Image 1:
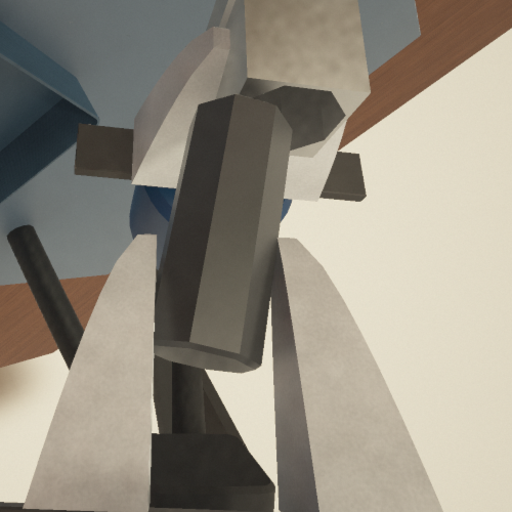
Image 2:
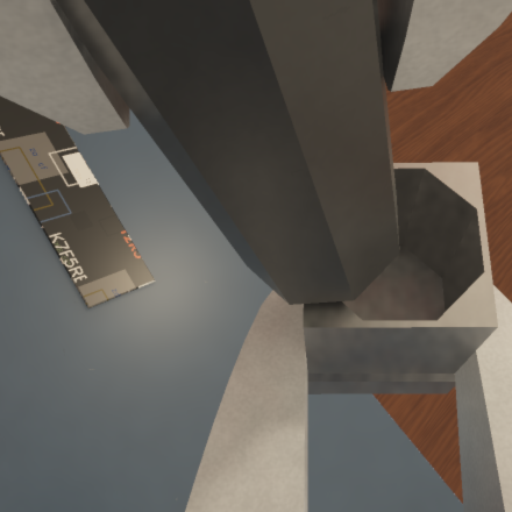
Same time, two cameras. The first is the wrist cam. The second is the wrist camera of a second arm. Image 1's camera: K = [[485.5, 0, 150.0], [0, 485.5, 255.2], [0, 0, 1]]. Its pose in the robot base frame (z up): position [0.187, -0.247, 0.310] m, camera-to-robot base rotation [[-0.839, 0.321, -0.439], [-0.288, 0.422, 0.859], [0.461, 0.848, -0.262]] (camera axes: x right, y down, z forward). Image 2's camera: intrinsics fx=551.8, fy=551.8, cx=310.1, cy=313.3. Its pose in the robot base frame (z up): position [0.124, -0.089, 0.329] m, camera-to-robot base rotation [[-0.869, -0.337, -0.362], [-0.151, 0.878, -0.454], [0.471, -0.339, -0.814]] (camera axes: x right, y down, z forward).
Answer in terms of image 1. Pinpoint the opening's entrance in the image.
[284, 122]
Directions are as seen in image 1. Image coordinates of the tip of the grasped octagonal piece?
[240, 125]
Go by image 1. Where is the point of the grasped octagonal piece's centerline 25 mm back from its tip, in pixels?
[226, 200]
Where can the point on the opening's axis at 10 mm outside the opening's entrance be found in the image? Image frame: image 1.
[286, 151]
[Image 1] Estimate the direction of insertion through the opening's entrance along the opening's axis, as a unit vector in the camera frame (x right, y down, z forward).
[0.03, -0.94, 0.33]
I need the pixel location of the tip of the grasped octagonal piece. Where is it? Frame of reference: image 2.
[322, 234]
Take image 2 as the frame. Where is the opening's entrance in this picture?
[395, 240]
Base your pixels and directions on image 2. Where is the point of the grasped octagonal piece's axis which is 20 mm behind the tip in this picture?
[299, 173]
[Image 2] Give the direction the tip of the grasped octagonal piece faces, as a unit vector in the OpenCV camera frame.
[0.20, 0.33, 0.92]
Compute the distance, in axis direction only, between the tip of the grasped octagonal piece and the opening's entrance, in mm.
3
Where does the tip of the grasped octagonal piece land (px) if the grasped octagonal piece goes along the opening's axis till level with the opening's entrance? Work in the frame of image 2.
[322, 241]
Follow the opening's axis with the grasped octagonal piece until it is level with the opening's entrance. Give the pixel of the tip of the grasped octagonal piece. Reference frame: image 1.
[239, 117]
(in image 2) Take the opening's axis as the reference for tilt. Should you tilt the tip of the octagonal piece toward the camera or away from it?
toward
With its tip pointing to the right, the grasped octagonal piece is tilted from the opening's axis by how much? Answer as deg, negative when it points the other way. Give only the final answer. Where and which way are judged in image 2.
+10
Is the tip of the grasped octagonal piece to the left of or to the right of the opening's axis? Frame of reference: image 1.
left
